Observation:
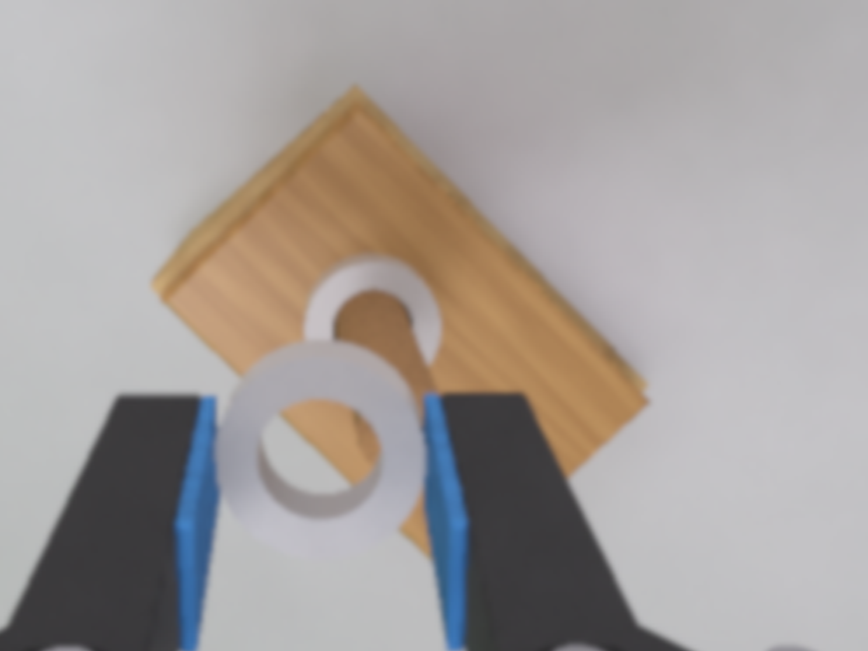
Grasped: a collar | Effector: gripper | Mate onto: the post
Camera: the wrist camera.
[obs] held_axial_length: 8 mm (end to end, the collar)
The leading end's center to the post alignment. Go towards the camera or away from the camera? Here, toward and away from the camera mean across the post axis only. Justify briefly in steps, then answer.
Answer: Leading end at (322, 436), post at (404, 431)
Gap along the axis ≈ 19.1 mm
Pushed straight on, it lands at (316, 388)
Its miss has a component of 60.2 px towards the camera
Scale that way ≈ 7.34 px/mm
Offset = 60.2 / 7.34 = 8.2 mm
Answer: away
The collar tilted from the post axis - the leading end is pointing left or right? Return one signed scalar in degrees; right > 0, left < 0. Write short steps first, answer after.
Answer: Leading end at (322, 436)
10 mm back along its center line: (318, 466)
If it were straight, that would be at (325, 466)
The difference has a component of 6.7 px left
At about 9.17 px/mm, that's 6.7 / 9.17 = 0.7 mm
Its tail end leans asin(0.7 / 10) = 4° that way, so its leading end points right
Answer: +4
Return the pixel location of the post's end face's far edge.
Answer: (413, 475)
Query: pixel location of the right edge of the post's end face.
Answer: (450, 421)
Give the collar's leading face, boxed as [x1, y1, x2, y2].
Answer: [223, 339, 422, 531]
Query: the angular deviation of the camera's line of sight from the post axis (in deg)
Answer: 19 degrees
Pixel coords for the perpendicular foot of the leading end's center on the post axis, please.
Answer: (420, 484)
